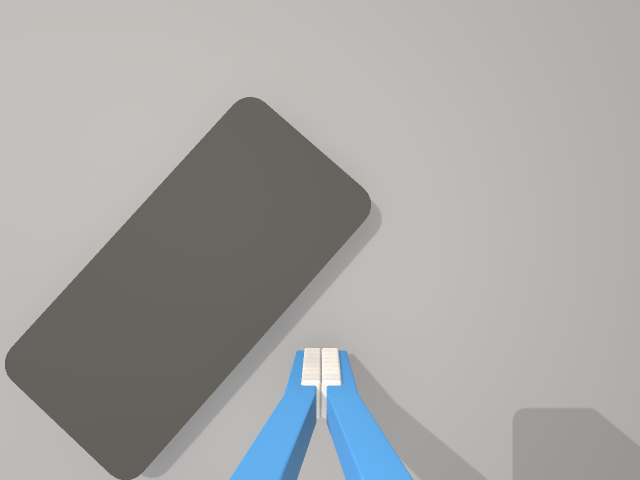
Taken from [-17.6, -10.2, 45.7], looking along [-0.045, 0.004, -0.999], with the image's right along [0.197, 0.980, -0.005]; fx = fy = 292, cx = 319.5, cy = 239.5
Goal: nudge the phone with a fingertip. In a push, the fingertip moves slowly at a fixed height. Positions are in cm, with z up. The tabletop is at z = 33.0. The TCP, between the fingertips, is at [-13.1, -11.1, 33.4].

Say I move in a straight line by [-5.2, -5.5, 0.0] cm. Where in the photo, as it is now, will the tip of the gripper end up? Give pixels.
[166, 265]

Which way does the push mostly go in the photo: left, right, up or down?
left

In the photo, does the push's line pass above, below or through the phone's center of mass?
Through it

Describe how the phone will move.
It slides along with almost no turn.
